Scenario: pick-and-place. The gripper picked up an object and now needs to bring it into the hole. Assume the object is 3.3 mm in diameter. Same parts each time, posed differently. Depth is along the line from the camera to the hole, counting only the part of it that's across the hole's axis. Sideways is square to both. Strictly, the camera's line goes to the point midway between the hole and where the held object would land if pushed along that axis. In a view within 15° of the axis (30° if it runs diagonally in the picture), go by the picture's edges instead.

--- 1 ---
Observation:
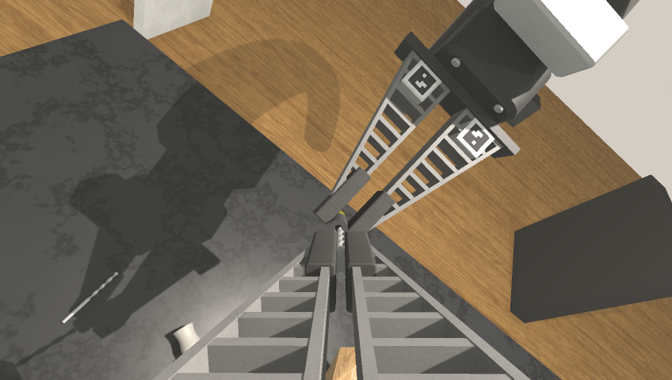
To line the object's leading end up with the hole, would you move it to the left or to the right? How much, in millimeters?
1.2 mm left

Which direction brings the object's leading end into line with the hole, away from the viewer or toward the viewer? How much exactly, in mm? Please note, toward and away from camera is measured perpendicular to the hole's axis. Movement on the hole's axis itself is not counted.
0.3 mm away

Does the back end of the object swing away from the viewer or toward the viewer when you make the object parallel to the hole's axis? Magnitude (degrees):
0°
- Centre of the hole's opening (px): (338,228)

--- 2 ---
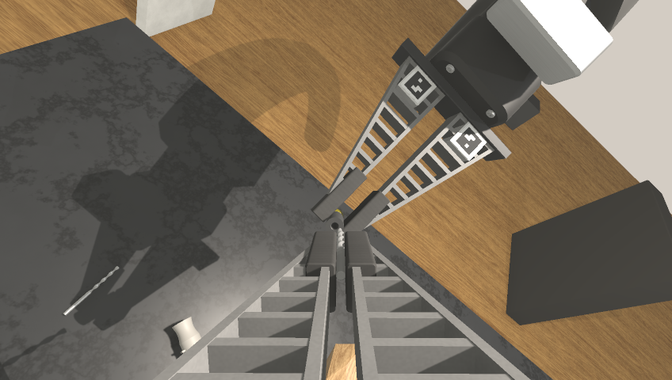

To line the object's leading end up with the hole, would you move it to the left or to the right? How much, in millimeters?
3.2 mm left

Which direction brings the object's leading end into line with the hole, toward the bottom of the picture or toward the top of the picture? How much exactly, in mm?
0.2 mm down

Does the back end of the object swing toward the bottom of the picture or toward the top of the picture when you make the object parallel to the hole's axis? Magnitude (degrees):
1° down
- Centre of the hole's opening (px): (334,226)

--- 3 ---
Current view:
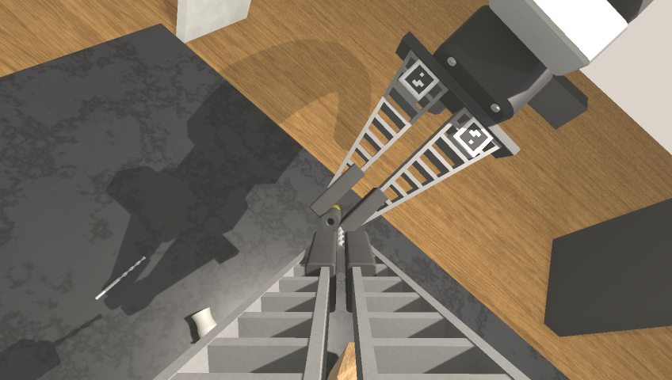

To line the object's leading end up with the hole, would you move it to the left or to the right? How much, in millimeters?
6.8 mm left

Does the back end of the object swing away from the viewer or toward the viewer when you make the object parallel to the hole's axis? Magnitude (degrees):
2° away
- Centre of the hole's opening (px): (330,221)

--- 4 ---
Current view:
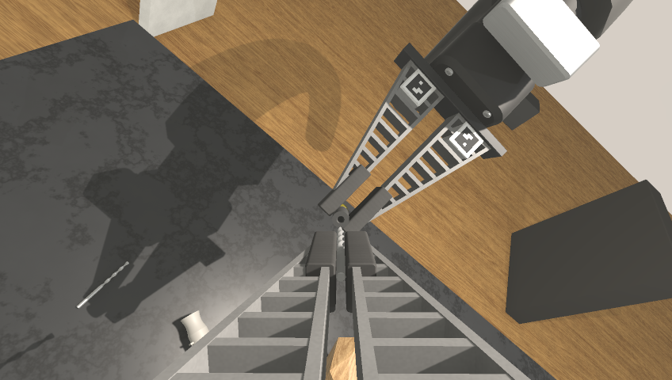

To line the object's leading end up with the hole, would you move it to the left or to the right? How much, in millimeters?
0.0 mm

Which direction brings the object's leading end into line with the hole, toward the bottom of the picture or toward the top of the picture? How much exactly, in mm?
0.0 mm

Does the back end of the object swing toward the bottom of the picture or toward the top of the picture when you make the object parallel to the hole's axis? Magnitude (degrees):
0°
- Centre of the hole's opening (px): (340,219)

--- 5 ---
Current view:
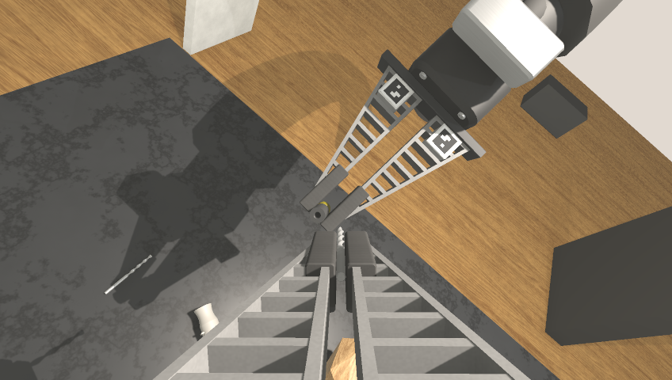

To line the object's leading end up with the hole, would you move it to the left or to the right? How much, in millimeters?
18.4 mm left

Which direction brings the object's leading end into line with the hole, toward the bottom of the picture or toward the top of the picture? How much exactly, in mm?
0.7 mm up

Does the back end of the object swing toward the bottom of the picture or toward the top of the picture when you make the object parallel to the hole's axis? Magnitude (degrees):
2° up
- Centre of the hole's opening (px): (317,215)
